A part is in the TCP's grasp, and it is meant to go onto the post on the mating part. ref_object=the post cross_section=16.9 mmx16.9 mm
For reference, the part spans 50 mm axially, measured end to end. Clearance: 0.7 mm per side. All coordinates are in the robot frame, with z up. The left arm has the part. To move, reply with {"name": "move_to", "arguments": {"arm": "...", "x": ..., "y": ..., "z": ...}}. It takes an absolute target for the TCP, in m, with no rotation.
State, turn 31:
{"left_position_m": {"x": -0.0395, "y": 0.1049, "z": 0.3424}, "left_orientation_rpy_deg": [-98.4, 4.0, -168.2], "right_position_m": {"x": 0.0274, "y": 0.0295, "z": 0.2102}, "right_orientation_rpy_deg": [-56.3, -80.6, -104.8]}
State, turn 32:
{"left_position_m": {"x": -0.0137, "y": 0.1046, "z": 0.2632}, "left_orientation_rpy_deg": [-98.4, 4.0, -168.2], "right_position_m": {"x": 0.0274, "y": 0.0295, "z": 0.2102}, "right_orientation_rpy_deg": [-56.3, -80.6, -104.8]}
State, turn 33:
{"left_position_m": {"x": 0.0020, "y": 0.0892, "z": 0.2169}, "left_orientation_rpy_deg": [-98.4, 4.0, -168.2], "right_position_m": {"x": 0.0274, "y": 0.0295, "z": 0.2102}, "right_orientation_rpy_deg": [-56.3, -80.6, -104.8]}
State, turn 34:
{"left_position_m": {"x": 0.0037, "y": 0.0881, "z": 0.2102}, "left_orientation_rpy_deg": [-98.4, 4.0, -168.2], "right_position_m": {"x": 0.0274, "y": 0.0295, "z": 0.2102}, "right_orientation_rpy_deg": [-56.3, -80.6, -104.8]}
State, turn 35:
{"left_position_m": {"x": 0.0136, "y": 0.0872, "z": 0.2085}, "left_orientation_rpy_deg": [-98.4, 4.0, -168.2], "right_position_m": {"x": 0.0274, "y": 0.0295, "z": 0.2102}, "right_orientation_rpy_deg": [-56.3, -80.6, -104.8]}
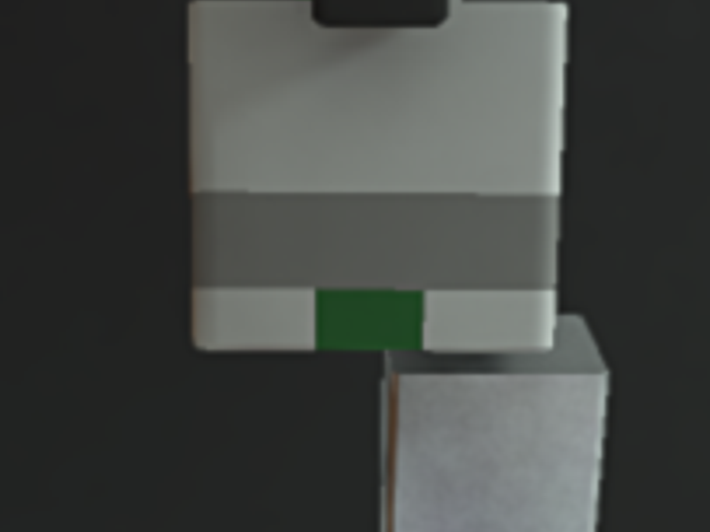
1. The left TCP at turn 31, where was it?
{"x": -0.0395, "y": 0.1049, "z": 0.3424}
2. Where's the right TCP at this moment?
{"x": 0.0274, "y": 0.0295, "z": 0.2102}
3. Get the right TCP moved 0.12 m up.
{"name": "move_to", "arguments": {"arm": "right", "x": 0.0274, "y": 0.0295, "z": 0.3302}}
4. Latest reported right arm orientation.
[-56.3, -80.6, -104.8]
